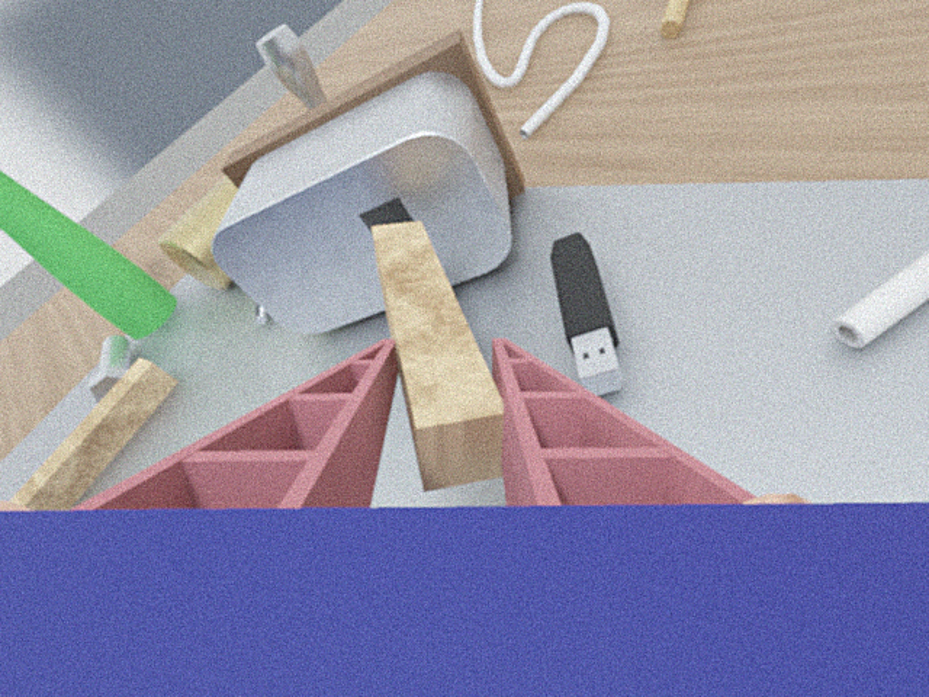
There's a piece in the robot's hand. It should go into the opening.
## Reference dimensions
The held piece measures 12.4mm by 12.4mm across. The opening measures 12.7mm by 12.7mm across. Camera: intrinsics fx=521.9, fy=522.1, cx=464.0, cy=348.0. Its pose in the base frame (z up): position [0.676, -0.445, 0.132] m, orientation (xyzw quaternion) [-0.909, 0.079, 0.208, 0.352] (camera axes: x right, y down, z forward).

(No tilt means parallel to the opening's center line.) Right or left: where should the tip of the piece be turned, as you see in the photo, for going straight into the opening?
right
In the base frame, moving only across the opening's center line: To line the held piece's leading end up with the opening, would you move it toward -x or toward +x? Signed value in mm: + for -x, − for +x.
3.7
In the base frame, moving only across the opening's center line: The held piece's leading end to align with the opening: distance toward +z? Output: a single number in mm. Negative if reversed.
0.4
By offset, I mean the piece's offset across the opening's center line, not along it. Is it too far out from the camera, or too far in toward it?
Too far in toward the camera, 2.0 mm.
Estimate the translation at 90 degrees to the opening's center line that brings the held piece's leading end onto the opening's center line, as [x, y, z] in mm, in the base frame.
[-3.7, 0.0, 0.4]
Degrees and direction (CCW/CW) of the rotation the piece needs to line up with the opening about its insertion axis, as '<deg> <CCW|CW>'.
26 CCW
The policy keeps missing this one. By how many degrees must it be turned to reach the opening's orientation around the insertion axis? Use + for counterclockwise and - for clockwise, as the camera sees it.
26°
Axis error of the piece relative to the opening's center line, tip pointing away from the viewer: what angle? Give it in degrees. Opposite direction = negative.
17
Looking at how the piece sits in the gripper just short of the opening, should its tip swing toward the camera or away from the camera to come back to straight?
Its tip should swing 17° toward the camera.
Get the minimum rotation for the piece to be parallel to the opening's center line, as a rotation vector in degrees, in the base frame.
[7, 0, -18]
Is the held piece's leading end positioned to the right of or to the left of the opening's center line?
Right
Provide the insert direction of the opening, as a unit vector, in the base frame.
[0.00, 1.00, 0.00]
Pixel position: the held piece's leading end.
(398, 247)
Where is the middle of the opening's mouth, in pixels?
(390, 224)
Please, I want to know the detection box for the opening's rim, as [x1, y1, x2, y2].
[357, 196, 422, 249]
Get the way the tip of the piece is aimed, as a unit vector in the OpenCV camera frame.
[-0.22, -0.54, 0.81]
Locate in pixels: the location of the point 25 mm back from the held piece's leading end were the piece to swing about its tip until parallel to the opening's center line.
(389, 315)
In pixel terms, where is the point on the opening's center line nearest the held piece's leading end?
(385, 251)
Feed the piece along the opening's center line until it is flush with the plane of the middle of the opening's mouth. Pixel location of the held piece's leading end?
(402, 220)
